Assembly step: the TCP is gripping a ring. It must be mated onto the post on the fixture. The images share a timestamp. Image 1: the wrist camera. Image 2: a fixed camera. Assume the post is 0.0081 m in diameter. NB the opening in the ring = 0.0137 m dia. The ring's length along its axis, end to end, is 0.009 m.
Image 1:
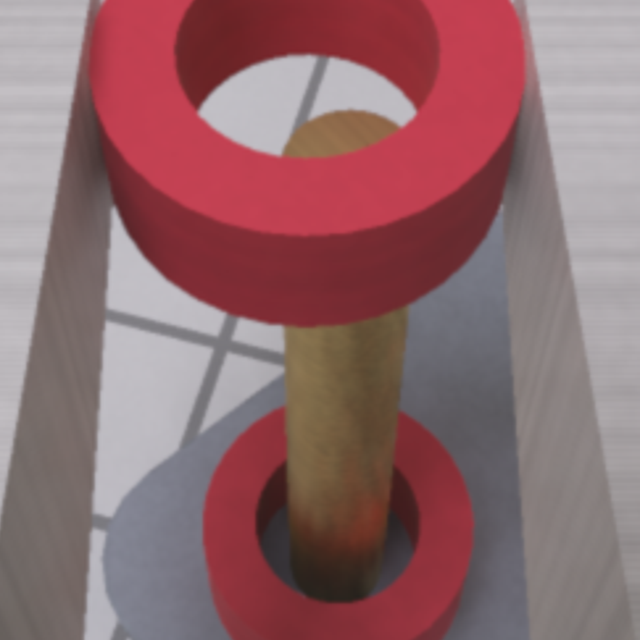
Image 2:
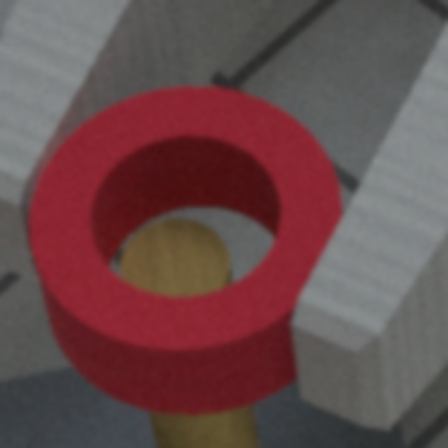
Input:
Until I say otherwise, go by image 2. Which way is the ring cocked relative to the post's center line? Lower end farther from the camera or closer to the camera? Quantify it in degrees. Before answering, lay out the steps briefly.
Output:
Lower end at (197,285)
10 mm back along its center line: (185,210)
If it were straight, that would be at (184,211)
The difference has a component of 0.7 px farther from the camera
At about 11.75 px/mm, that's 0.7 / 11.75 = 0.1 mm
Its tail end leans asin(0.1 / 10) = 1° that way, so its lower end points closer to the camera
So: closer, 1°
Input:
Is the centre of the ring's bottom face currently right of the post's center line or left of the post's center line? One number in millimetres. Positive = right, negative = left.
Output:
+1.3
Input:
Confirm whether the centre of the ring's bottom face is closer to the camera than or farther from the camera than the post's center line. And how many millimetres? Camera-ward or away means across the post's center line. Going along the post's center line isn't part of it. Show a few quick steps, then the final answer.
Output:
Image 2: lower end at (197,285), post at (175,264)
Image 1: lower end at (307,151), post at (351,167)
Let g be the gap along the axis, d the offset away from image 2's camera, and s the offset to the right in image 2
s ≈ 1.3 mm
In image 2 it looks -1.8 mm out along the axis: 0.54 g + 0.84 d = -1.8
In image 1 it looks 0.8 mm out along the axis: 0.56 g - 0.63 d - 0.54 s = 0.8
Solving: g = 0.2 mm, d = -2.2 mm
So: closer, 2.2 mm
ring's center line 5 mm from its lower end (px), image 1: (307,98)
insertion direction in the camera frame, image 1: [0.00, 0.63, 0.78]
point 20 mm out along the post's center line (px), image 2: (147,111)
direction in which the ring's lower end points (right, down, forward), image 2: [0.01, 0.53, 0.85]
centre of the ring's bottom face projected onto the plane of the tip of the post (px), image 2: (197,287)
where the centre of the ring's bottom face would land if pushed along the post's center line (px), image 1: (307,153)
